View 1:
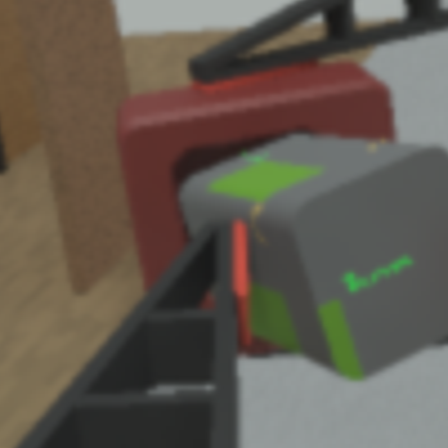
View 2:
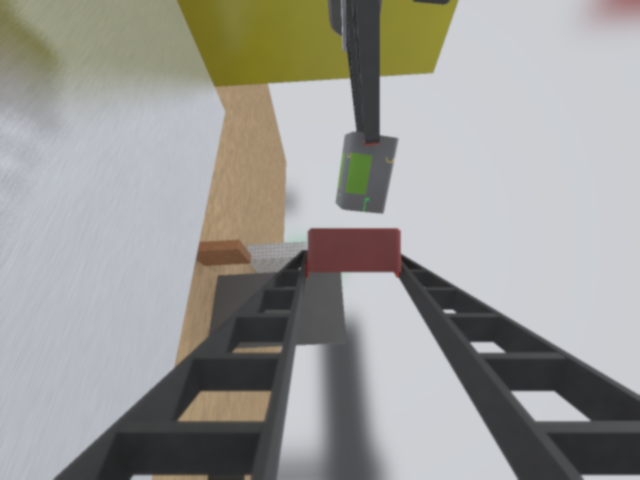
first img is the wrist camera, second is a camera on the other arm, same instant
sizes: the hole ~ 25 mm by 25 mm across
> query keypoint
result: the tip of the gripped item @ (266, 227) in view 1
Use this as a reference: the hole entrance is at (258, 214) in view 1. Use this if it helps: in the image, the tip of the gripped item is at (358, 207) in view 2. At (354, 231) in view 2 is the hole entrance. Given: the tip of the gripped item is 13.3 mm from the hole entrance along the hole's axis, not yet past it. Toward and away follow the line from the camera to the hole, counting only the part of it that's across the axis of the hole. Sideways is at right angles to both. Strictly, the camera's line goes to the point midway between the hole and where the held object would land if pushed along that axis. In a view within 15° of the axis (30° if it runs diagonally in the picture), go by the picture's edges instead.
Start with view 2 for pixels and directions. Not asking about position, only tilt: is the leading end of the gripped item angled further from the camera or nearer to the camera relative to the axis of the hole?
Further

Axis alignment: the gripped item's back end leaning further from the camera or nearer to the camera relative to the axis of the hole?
Nearer

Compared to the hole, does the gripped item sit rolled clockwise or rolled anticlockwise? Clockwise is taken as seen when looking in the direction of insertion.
Anticlockwise

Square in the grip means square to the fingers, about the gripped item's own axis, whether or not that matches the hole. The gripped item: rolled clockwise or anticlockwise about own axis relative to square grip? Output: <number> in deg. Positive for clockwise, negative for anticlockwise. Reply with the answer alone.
-17

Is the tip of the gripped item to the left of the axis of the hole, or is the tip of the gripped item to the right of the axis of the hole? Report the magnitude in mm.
Right, 2 mm

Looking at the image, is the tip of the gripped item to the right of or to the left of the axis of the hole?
Right

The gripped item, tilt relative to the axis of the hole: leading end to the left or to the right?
Left
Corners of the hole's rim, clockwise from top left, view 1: (171, 155), (322, 129), (341, 271), (195, 297)
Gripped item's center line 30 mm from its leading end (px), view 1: (366, 254)
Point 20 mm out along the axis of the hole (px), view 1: (275, 254)
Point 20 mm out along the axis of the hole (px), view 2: (354, 195)
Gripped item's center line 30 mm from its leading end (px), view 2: (367, 151)
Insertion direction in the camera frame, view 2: [0.00, 1.00, -0.02]
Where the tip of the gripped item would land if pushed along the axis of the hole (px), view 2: (358, 231)
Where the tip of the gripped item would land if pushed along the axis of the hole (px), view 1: (256, 203)
